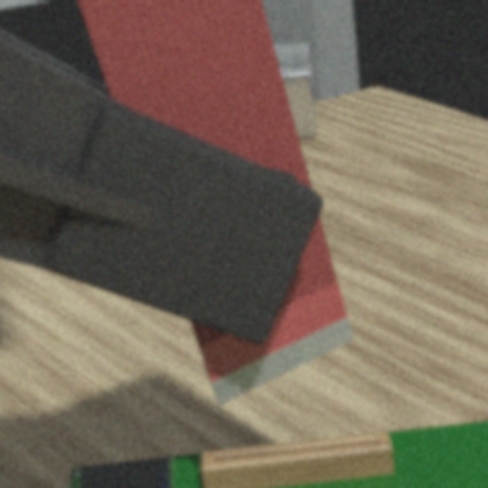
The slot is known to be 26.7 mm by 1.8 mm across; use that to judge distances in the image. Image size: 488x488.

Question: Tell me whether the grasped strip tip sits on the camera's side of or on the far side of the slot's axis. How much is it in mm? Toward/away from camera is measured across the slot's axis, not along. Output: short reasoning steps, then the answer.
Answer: Tip at [287, 371], slot at [296, 449]
Gap along the axis ≈ 13.6 mm
Pushed straight in, it lands at [297, 447]
Its miss has a component of 1.3 px away from the camera
Scale that way ≈ 2.96 px/mm
Offset = 1.3 / 2.96 = 0.4 mm
Answer: Far side, 0.4 mm
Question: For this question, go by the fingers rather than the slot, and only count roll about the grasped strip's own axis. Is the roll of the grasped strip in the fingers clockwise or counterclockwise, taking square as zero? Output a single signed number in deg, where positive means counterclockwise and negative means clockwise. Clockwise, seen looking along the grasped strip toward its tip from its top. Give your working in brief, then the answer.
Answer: Across its tip, its midline runs from [222, 404] to [349, 340]
Square in the fingers, that would run from [215, 398] to [357, 345]
So it's rolled about 14° counterclockwise
Answer: 14
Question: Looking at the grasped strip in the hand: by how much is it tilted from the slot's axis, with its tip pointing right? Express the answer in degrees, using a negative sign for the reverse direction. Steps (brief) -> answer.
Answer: Tip at [287, 371]
50 mm back along its center line: [186, 43]
If it were straight, that would be at [246, 35]
The difference has a component of 60.3 px left
At about 7.48 px/mm, that's 60.3 / 7.48 = 8.1 mm
Its top leans asin(8.1 / 50) = 9° that way, so its tip points right
Answer: 9
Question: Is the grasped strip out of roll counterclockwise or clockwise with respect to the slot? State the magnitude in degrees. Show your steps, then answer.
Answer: Across its tip, its midline runs from [222, 404] to [349, 340]
Matched to the slot, that would run from [213, 390] to [361, 352]
So it's rolled about 27° counterclockwise
Answer: Counterclockwise, 27°
